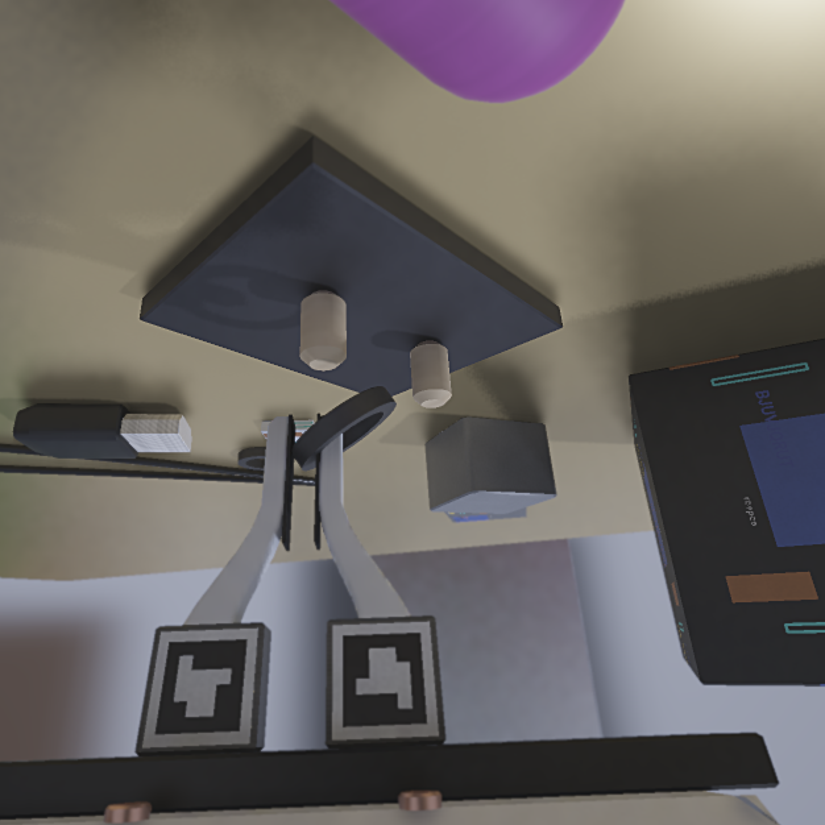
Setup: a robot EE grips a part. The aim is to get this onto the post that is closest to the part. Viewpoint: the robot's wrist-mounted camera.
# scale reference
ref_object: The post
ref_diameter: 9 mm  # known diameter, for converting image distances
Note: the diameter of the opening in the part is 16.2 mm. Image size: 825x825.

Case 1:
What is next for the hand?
Tilt the part's back end 34° left and 5° to the near side, pivoting on its leading end. Move the part 3 mm left and 8 mm to the near side. Then guide it straight on.

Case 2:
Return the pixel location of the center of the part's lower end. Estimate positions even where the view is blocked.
[338, 420]

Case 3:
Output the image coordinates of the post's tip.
[323, 364]

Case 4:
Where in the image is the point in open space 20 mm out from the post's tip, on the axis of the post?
[323, 467]

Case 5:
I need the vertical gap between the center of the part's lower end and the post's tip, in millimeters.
9

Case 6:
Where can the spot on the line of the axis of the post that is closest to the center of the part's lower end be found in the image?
[323, 406]

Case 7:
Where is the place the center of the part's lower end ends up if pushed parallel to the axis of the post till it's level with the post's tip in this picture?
[338, 381]
